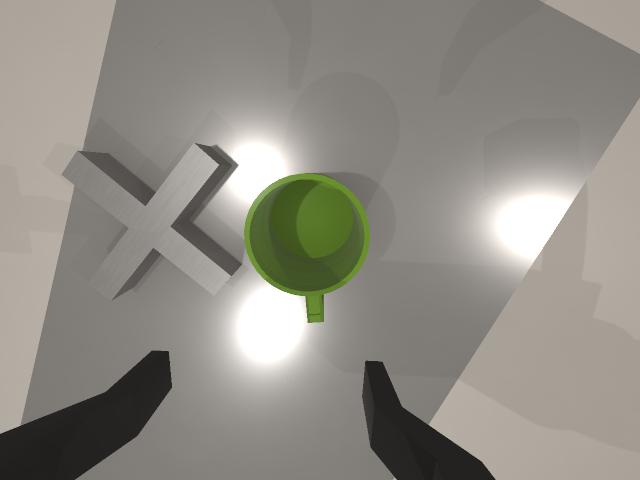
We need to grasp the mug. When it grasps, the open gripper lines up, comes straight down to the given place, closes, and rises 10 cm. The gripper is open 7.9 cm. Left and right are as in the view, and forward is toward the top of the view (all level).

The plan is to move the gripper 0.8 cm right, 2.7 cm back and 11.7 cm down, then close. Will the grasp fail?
No

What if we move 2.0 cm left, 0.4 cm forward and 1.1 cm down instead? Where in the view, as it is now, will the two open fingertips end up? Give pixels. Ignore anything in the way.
[137, 344] and [314, 353]

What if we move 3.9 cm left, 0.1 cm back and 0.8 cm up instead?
[59, 384] and [263, 394]
